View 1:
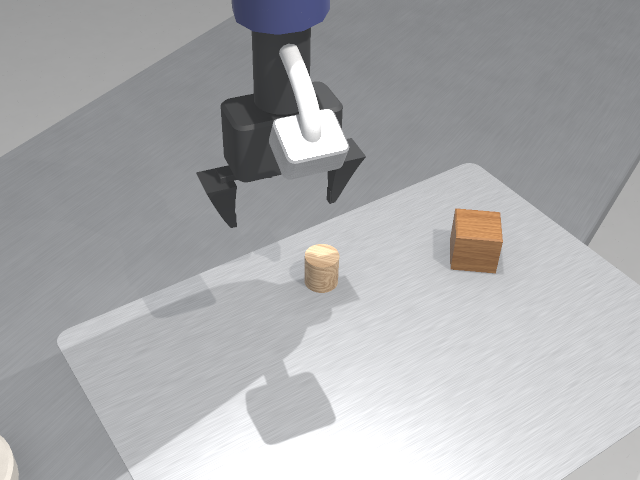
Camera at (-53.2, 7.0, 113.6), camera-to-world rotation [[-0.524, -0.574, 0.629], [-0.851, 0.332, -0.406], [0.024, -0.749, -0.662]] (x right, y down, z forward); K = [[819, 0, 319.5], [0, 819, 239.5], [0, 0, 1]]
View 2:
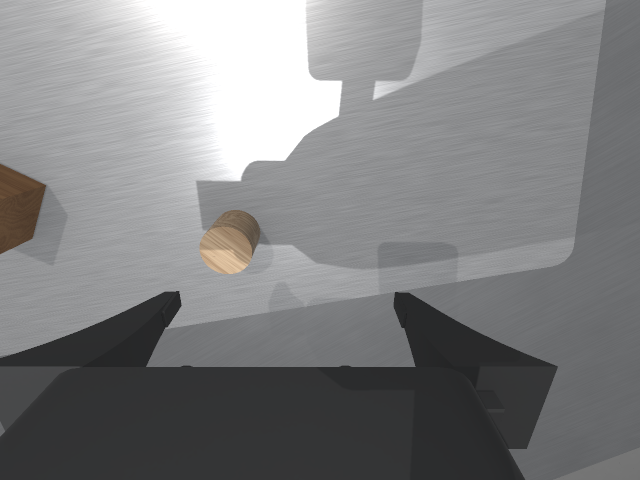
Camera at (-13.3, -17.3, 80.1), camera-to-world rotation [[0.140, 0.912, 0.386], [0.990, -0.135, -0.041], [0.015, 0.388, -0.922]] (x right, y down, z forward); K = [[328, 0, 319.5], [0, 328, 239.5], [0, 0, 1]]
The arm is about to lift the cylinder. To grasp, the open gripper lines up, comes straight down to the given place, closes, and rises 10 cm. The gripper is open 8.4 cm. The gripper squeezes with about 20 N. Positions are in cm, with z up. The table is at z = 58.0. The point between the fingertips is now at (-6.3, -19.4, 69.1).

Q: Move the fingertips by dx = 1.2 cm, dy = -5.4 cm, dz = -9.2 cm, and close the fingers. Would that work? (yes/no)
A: yes

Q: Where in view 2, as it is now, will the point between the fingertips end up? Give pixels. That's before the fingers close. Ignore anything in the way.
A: (223, 247)

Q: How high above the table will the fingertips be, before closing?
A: 1.8 cm

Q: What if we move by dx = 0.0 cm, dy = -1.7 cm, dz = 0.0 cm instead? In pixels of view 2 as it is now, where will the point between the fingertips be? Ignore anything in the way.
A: (246, 303)

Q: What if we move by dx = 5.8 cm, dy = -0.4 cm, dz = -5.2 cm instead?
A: (304, 331)

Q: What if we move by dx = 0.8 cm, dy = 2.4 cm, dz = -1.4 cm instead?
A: (348, 287)

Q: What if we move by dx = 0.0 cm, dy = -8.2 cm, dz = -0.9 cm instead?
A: (101, 311)

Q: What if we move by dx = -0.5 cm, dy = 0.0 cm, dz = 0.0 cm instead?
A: (285, 287)

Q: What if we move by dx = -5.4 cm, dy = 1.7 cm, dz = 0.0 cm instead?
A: (308, 153)

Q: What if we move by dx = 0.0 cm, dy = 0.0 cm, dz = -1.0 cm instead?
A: (289, 284)
